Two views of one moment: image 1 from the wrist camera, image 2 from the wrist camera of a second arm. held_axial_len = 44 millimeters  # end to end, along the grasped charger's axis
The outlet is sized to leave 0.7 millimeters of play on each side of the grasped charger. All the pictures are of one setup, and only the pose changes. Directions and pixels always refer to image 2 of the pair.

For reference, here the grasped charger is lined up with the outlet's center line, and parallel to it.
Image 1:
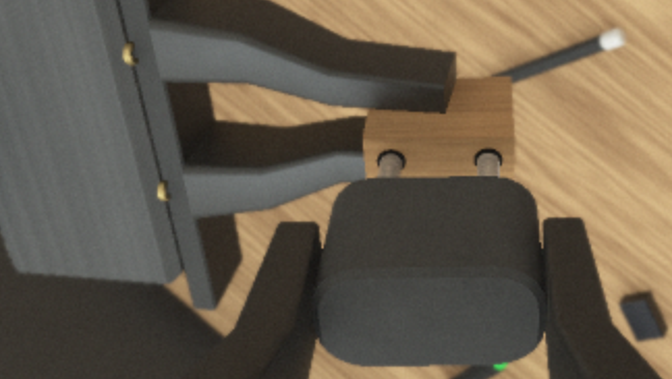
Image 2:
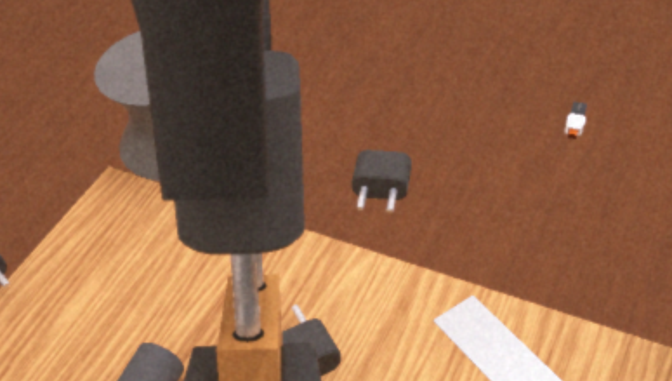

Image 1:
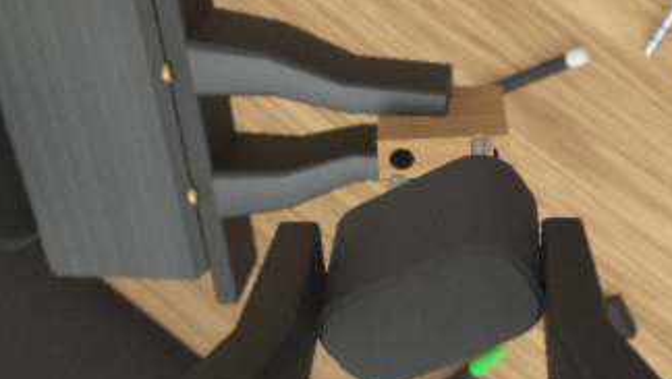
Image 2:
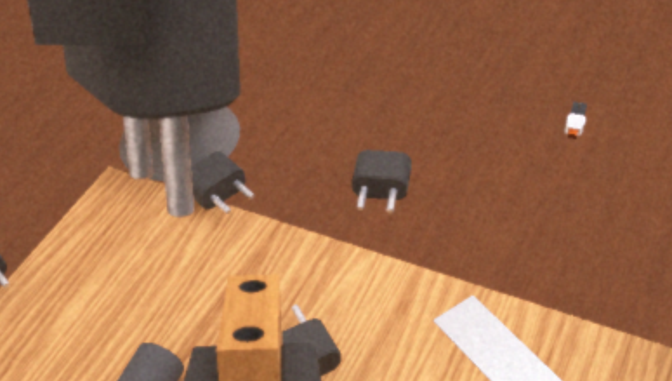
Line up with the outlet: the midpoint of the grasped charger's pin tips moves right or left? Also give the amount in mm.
14 mm right

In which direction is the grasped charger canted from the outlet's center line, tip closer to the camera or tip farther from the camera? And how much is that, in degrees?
3° farther

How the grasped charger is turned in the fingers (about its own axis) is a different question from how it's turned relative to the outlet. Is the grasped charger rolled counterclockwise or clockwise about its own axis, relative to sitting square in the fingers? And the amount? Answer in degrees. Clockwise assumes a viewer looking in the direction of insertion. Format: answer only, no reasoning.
29° counterclockwise
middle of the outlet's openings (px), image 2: (250, 308)
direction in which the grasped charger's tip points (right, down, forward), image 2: [0.00, 0.87, 0.48]
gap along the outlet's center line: 24 mm

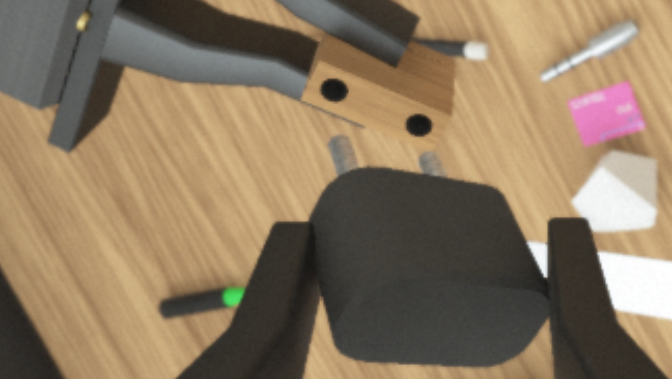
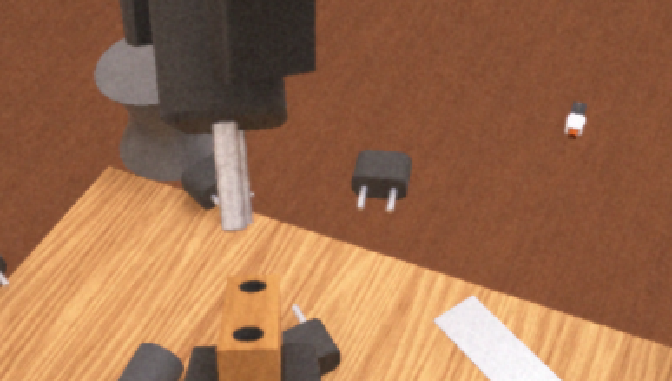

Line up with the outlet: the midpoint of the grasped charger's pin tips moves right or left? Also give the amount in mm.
1 mm right

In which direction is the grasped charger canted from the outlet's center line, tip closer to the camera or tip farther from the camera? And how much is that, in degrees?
19° closer

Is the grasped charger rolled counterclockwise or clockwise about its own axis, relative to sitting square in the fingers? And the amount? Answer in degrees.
28° clockwise
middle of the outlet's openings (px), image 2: (250, 308)
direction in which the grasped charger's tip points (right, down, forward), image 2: [0.08, 0.99, 0.12]
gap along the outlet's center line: 15 mm

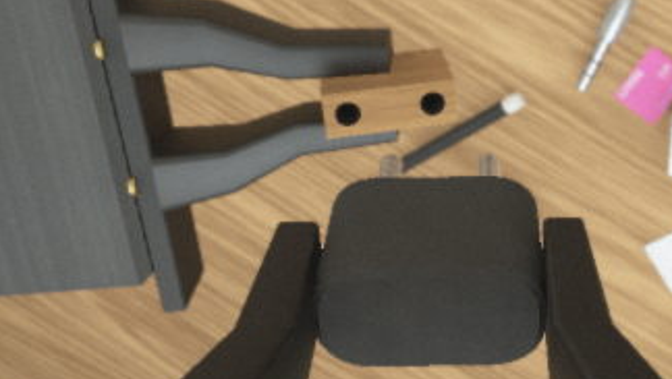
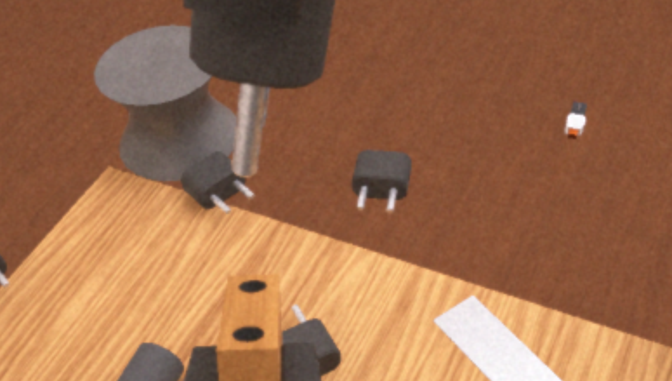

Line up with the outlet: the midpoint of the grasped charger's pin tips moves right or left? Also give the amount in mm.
2 mm left

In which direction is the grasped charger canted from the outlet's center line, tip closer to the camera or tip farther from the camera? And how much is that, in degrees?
10° farther

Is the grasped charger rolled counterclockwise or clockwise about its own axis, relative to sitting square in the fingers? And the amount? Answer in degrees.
0°
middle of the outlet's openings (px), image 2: (250, 308)
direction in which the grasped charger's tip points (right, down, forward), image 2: [-0.14, 0.81, 0.57]
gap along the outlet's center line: 29 mm

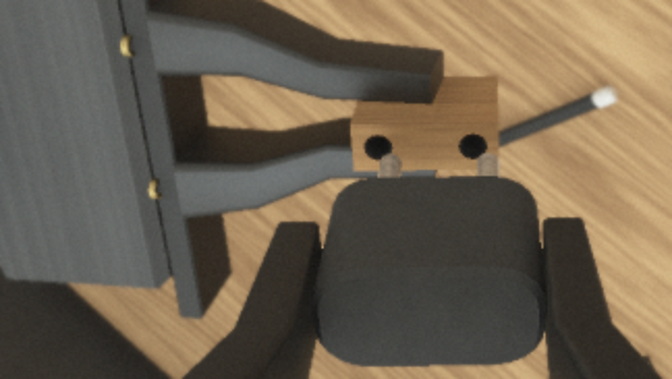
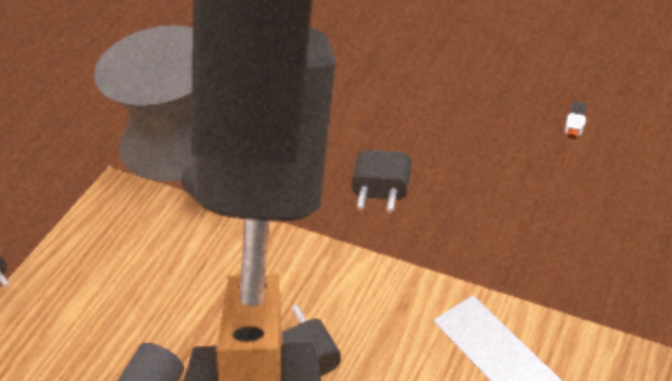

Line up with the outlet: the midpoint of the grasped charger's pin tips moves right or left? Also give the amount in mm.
1 mm left

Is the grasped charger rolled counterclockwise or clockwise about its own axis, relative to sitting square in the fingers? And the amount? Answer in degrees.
0°
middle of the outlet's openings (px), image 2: (250, 308)
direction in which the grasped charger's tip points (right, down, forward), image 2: [-0.09, 0.90, 0.43]
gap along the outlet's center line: 5 mm

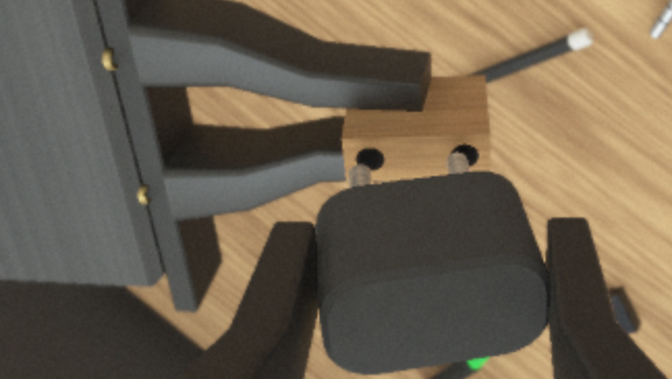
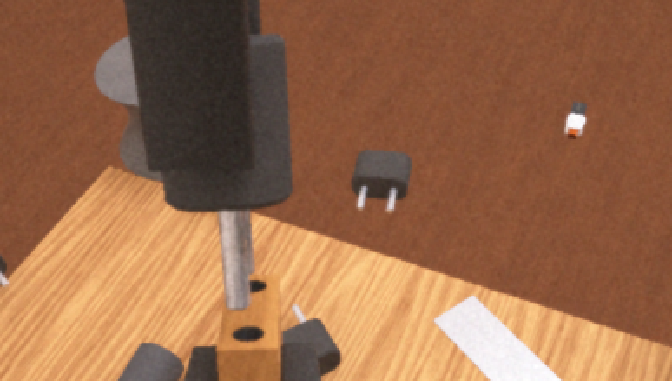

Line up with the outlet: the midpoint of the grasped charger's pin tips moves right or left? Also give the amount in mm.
1 mm right

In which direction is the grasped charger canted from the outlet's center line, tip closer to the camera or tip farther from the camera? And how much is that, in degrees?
8° closer

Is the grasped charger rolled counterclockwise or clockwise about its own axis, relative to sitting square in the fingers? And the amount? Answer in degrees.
1° counterclockwise
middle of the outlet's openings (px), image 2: (250, 308)
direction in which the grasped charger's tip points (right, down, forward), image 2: [0.05, 0.95, 0.31]
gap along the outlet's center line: 5 mm
